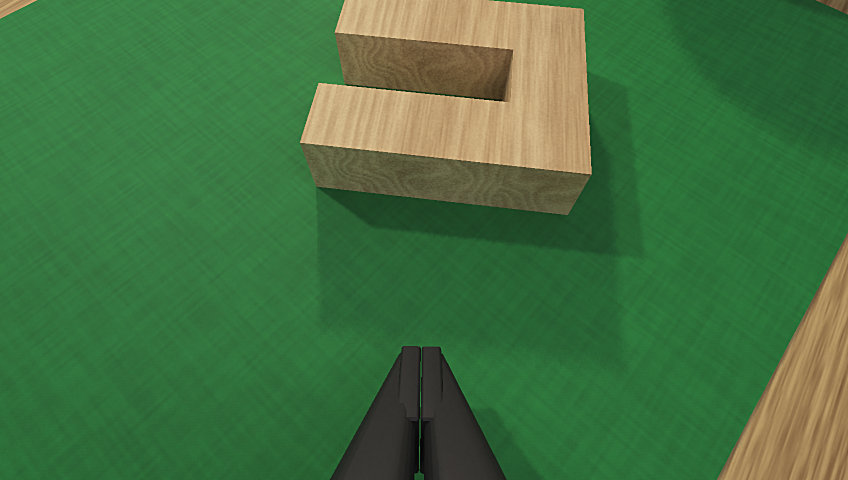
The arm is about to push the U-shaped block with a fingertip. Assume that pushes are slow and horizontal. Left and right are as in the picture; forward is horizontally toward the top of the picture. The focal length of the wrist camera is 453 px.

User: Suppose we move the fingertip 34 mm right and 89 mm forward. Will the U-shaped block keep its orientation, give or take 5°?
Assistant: No

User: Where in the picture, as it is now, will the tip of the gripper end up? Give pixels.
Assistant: (518, 112)

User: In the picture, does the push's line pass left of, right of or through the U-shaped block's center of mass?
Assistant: Right of it

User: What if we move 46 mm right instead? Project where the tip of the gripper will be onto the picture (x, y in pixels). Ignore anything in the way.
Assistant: (595, 370)

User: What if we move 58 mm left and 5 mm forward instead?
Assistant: (204, 351)
